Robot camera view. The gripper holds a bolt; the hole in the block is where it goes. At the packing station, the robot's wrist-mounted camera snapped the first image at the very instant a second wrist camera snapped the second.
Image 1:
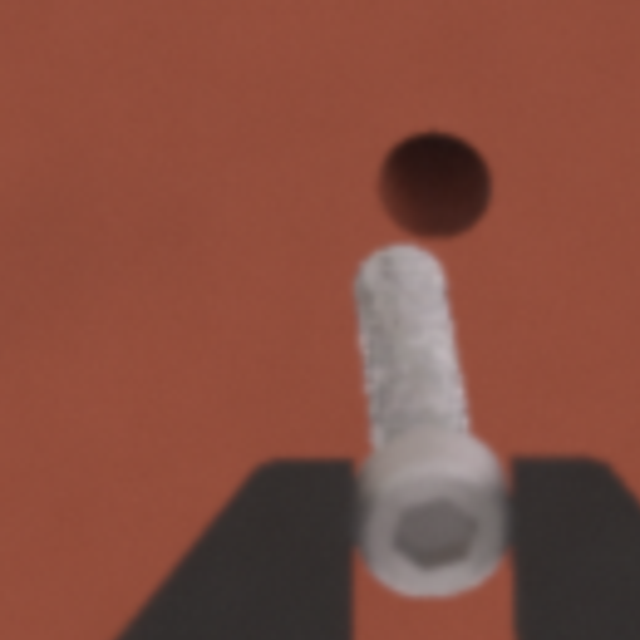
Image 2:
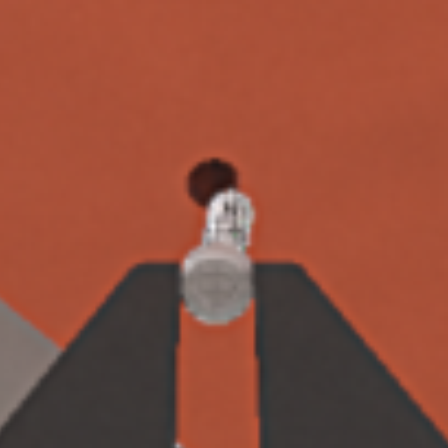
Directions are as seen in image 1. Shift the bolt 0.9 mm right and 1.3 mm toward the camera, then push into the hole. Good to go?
No. Swing the bolt's rear end 8.1° left and 5.0° toward the camera, pivoting on its tip. Then make that move, and guide it straight in.

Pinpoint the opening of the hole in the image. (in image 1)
(434, 186)

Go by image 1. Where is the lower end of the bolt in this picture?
(399, 283)

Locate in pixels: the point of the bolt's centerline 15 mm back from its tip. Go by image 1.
(424, 460)

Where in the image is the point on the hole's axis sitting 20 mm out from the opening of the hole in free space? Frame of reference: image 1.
(409, 360)

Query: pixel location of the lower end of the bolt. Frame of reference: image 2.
(231, 210)

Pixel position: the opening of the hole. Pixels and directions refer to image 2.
(213, 184)

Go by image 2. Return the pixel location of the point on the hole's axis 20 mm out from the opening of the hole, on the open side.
(227, 276)

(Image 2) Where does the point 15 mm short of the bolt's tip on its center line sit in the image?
(220, 266)

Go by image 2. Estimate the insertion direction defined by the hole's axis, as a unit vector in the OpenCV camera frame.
[-0.06, -0.32, 0.95]

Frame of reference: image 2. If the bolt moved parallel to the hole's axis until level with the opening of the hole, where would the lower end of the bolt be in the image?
(225, 172)

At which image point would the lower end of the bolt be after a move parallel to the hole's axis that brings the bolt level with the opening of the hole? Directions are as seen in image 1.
(410, 209)
